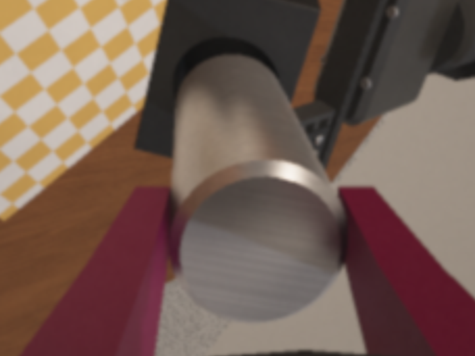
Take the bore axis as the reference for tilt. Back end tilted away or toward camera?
toward

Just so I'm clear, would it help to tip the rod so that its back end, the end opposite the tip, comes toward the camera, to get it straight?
No

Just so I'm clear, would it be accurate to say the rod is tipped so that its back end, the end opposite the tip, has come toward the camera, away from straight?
Yes

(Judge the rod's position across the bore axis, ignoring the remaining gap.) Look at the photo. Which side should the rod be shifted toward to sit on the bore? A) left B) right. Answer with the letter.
A

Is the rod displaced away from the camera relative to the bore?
Yes

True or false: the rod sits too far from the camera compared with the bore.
True

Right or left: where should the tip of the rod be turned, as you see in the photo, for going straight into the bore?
right

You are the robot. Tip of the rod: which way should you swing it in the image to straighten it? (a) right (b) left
a

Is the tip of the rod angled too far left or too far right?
Too far left
